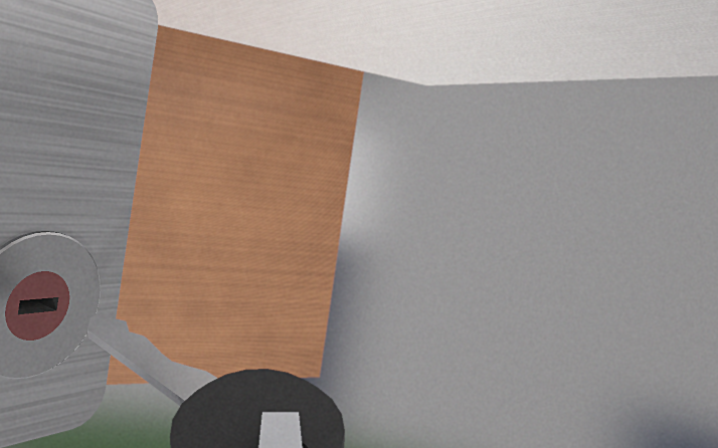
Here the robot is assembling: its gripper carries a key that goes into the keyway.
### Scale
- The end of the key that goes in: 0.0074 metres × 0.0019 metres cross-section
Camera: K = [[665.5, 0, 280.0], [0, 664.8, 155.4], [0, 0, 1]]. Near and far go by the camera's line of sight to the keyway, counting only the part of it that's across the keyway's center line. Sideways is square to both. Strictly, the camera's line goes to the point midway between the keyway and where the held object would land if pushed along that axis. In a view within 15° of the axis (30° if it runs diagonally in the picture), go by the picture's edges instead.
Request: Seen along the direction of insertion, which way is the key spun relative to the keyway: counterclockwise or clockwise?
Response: It's spun counterclockwise.

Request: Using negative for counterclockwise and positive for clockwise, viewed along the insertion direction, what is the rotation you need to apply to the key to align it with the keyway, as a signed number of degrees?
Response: +21°

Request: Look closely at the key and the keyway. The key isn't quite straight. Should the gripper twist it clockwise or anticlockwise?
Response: clockwise

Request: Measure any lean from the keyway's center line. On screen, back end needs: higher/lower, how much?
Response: Higher, 7°

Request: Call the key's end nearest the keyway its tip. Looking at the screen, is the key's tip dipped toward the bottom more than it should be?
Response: No

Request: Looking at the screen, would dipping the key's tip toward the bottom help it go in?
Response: Yes

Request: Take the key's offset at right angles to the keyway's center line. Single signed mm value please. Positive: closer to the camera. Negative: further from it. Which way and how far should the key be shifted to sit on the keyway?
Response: 8.9

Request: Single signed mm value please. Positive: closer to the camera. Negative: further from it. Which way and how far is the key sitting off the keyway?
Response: -8.9
